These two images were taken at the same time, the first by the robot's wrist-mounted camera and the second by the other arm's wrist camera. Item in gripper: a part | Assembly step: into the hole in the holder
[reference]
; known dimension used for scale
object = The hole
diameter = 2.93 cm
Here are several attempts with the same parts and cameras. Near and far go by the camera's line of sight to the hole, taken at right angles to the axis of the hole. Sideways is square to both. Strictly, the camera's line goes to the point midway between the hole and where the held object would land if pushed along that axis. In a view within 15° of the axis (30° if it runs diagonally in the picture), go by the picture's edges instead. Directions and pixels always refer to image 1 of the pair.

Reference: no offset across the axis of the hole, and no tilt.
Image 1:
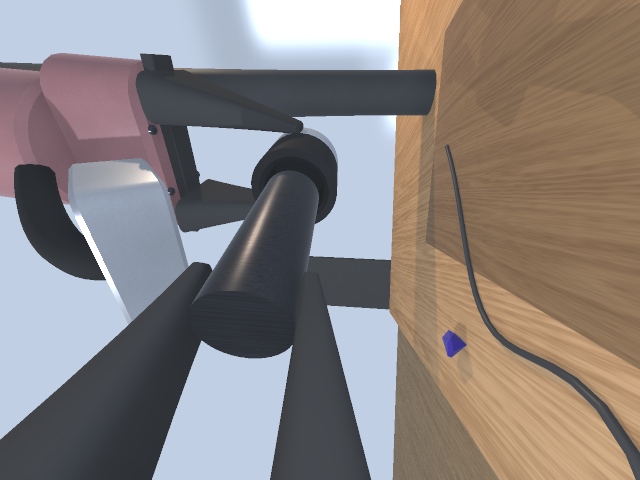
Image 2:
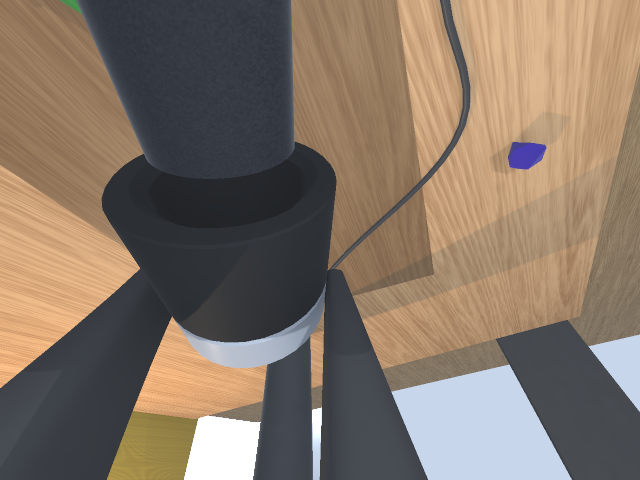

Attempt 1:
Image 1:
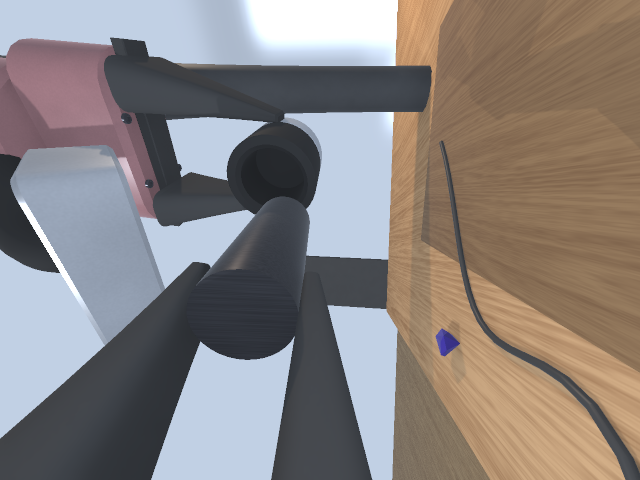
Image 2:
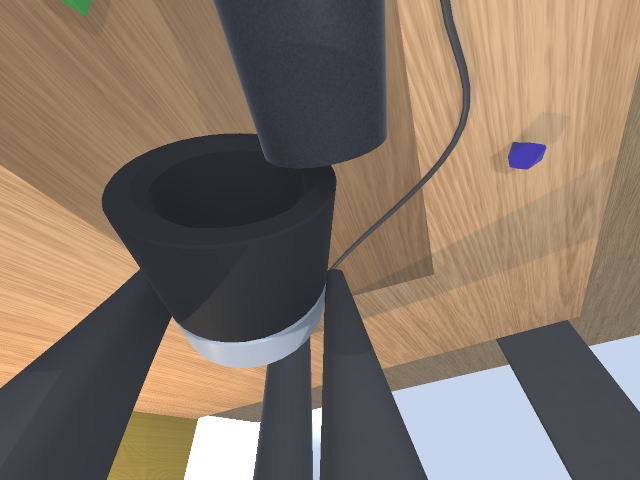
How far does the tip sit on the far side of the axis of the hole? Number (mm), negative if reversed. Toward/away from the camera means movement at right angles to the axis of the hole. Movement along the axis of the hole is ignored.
+13.7

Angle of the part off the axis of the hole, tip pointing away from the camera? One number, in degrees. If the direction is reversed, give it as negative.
+14

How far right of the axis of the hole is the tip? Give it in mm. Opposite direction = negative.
+12.8
